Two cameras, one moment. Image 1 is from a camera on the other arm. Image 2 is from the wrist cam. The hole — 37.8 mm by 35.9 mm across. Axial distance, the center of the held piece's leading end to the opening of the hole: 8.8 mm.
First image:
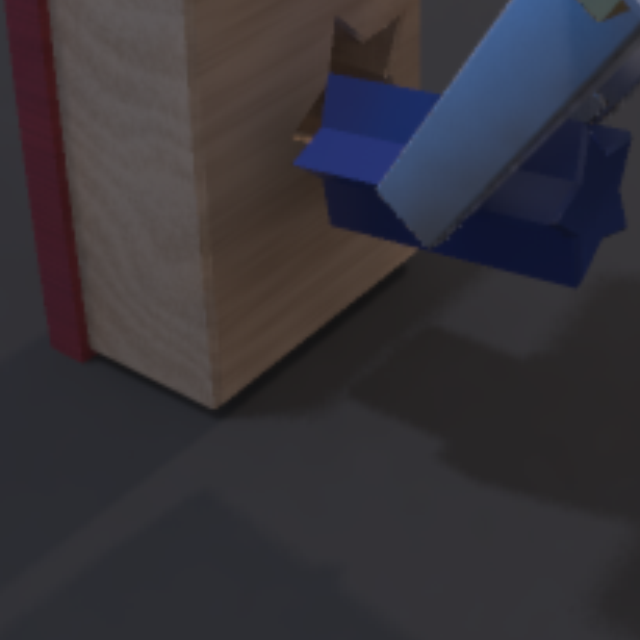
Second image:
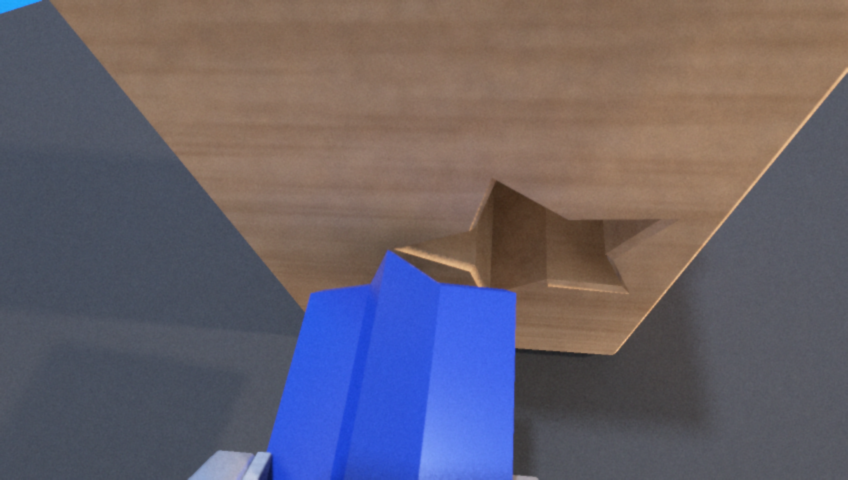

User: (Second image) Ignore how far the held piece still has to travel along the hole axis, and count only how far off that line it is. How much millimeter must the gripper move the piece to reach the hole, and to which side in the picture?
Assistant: 17.0 mm to the right
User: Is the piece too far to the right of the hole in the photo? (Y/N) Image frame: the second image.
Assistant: N
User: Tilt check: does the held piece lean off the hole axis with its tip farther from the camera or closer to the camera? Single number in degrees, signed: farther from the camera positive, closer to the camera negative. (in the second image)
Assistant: 7
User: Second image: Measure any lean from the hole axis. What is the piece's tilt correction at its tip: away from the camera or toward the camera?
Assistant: The tip needs 7° toward the camera.
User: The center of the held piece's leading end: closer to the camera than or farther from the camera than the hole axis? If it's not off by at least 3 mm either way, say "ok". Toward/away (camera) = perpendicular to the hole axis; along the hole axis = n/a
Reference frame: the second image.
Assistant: ok
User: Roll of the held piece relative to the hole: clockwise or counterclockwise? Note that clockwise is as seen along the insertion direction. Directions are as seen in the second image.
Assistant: Clockwise
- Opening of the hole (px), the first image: [357, 96]
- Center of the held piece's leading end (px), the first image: [341, 143]
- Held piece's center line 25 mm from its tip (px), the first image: [449, 167]
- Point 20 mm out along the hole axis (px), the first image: [439, 123]
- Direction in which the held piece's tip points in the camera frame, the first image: [-0.84, -0.17, 0.52]
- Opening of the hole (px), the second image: [532, 255]
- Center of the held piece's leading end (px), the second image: [416, 304]
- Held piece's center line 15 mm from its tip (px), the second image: [402, 404]
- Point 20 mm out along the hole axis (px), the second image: [532, 388]
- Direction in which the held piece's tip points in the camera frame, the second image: [0.12, -0.81, 0.58]
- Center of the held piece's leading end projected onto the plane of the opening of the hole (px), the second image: [422, 251]
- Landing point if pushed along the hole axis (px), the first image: [305, 130]
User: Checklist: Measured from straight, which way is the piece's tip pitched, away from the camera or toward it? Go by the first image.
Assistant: The tip is pitched 4° away from the camera.
